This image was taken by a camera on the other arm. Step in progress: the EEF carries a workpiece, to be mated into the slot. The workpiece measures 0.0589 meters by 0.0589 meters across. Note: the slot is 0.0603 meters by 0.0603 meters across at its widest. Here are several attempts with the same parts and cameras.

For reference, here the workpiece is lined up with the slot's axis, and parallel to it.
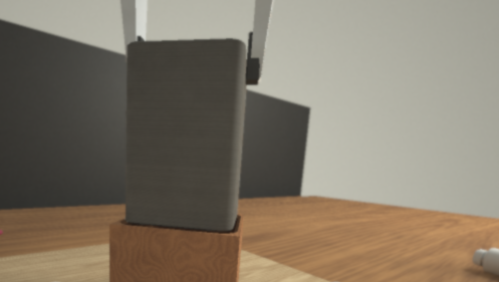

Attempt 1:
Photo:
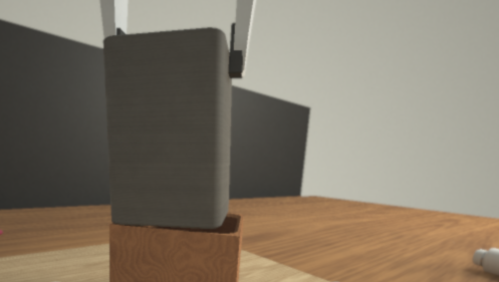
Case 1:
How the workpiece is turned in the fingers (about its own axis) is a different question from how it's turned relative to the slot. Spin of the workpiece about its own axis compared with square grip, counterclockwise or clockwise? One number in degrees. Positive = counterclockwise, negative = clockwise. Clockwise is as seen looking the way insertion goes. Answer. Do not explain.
0

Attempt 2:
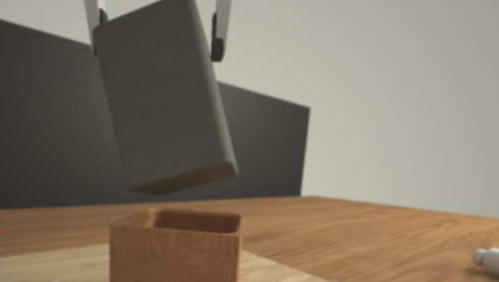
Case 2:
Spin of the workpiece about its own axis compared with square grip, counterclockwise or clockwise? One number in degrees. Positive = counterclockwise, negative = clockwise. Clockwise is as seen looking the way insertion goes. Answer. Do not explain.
-13

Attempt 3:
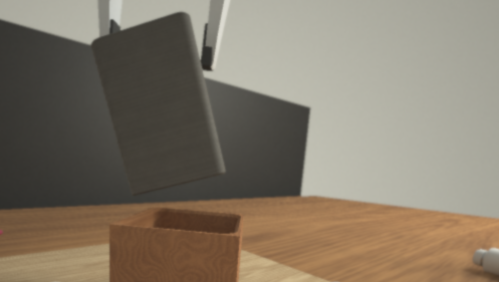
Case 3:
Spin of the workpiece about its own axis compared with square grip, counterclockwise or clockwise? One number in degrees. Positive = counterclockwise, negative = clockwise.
6
